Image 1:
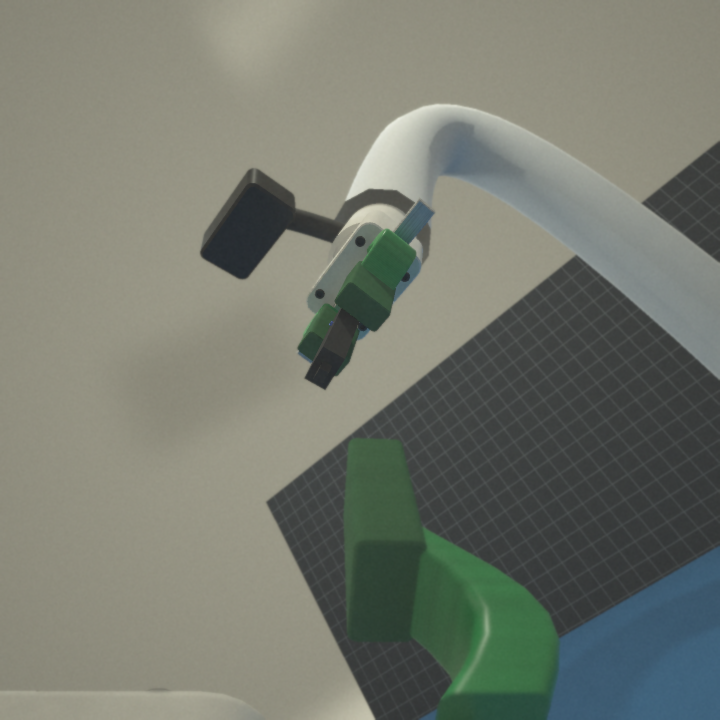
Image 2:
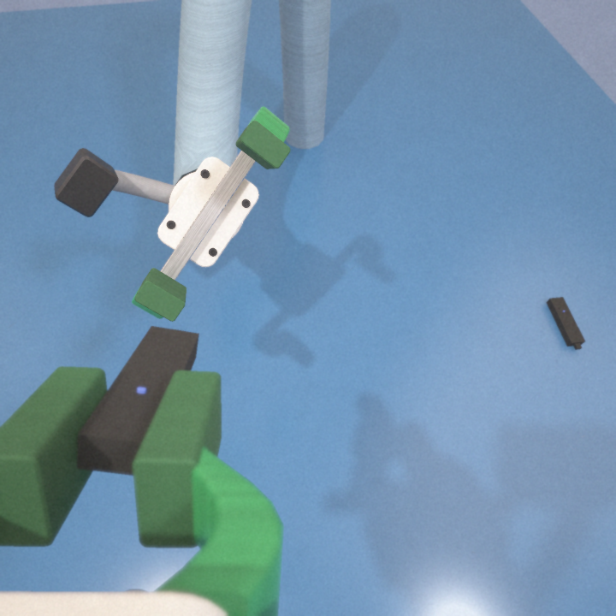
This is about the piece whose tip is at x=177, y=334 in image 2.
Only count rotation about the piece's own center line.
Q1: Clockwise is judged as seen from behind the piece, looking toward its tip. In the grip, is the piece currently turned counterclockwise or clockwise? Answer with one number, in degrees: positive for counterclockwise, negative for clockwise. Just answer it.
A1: -8
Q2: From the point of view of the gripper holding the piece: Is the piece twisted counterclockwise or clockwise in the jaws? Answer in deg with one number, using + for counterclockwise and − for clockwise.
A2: -8
